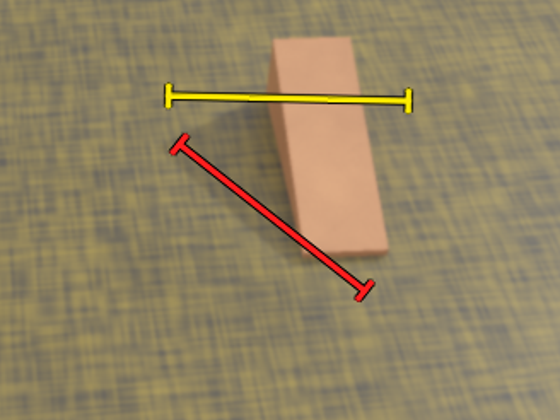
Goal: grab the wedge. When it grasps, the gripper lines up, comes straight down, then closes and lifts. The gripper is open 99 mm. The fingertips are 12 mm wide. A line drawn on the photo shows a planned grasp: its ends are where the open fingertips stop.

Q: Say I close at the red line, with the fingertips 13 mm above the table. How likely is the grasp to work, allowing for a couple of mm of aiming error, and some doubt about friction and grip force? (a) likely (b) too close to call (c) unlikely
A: c
